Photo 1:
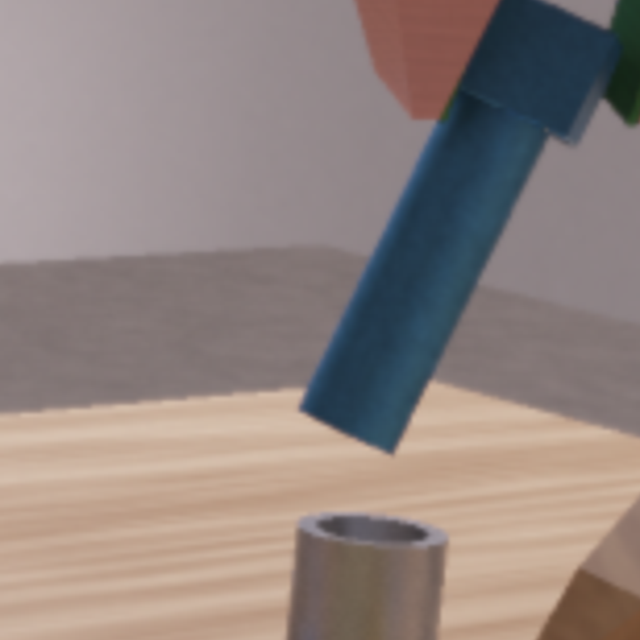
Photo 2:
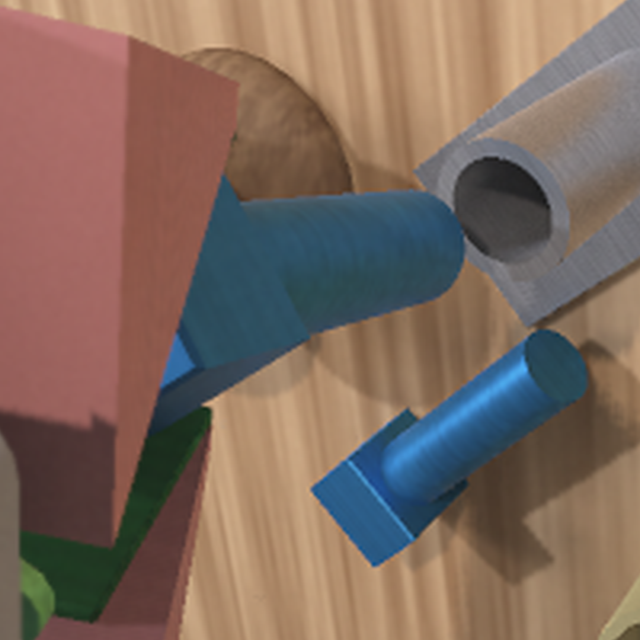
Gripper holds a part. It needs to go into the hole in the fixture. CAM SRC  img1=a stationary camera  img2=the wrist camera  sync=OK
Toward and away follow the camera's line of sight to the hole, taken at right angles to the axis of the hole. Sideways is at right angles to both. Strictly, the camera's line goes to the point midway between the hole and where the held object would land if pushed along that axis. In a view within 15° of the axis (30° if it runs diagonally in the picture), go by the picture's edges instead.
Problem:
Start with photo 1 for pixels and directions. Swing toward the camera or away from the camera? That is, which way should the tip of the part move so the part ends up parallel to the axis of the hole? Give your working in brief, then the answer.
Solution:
If it were straight, the part would be seen about 79° from end-on
It's seen about 87° from end-on
Its back end leans 87 - 79 = 8° away from the camera, so its tip points toward the camera
Answer: Away

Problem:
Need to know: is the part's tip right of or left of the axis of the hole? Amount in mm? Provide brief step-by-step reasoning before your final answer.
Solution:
Tip at (345,432), hole at (372,529)
Gap along the axis ≈ 12.2 mm
Pushed straight in, it lands at (336,520)
Its miss has a component of 36.9 px left
Scale that way ≈ 7.43 px/mm
Offset = 36.9 / 7.43 = 5.0 mm
Answer: 5.0 mm left

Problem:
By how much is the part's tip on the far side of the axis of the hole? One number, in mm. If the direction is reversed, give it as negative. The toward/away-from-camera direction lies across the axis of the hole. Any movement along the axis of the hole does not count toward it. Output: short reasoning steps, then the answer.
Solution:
Photo 1: tip at (345,432), hole at (372,529)
Photo 2: tip at (412,246), hole at (501,211)
Let g be the gap along the axis, d the offset away from photo 1's camera, and s the offset to the right in photo 1
s ≈ -5.0 mm
In photo 1 it looks 12.7 mm out along the axis: 0.98 g + 0.21 d = 12.7
In photo 2 it looks -2.9 mm across the axis (down is positive): -0.99 d - 0.12 s = -2.9
Solving: g = 12.2 mm, d = 3.5 mm
Answer: 3.5

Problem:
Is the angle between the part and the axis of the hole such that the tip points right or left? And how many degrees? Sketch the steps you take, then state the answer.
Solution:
Tip at (345,432)
50 mm back along its center line: (508,97)
If it were straight, that would be at (381,64)
The difference has a component of 129.6 px right
At about 7.54 px/mm, that's 129.6 / 7.54 = 17.2 mm
Its back end leans asin(17.2 / 50) = 20° that way, so its tip points left
Answer: 20° left
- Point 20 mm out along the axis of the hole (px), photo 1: (387,384)
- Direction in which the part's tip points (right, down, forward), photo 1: [-0.43, 0.90, 0.09]
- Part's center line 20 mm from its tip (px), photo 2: (331,261)
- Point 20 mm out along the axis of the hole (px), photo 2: (415,272)
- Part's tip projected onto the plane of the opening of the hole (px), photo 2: (464,211)
